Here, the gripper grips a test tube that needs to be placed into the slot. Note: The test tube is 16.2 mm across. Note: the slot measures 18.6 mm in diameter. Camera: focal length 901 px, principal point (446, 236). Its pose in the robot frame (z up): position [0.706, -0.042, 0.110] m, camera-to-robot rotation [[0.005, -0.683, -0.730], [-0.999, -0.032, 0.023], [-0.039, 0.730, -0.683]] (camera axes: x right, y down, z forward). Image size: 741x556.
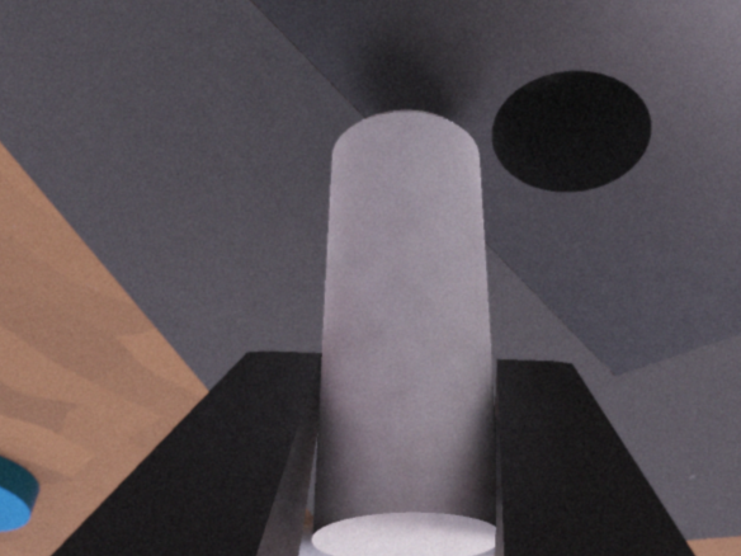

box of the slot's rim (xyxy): [491, 70, 651, 192]

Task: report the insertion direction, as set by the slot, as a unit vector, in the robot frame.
[0.00, 0.00, -1.00]
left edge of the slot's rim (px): (491, 135)

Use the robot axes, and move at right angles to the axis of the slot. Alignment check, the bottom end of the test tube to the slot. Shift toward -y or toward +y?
-y
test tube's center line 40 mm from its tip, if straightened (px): (371, 484)
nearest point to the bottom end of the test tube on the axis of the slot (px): (573, 171)
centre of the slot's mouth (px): (570, 135)

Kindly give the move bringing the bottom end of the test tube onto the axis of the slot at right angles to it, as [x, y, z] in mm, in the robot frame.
[-2.0, -18.8, 0.0]
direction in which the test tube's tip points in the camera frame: [-0.03, -0.83, 0.55]
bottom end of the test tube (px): (406, 153)
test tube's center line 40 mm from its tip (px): (407, 516)

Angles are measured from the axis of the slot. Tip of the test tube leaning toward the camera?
Yes

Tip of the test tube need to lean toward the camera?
No
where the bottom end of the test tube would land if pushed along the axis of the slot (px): (409, 117)
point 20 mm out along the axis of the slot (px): (581, 264)

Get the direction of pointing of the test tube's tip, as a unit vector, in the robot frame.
[0.17, 0.07, -0.98]

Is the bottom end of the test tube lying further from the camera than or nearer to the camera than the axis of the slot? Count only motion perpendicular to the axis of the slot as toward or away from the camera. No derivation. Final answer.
nearer

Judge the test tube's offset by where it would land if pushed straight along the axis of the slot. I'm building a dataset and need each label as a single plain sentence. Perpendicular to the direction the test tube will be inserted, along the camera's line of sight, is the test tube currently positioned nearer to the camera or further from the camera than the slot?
It is positioned nearer to the camera.
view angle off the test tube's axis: 51 degrees
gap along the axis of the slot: 0.62 cm
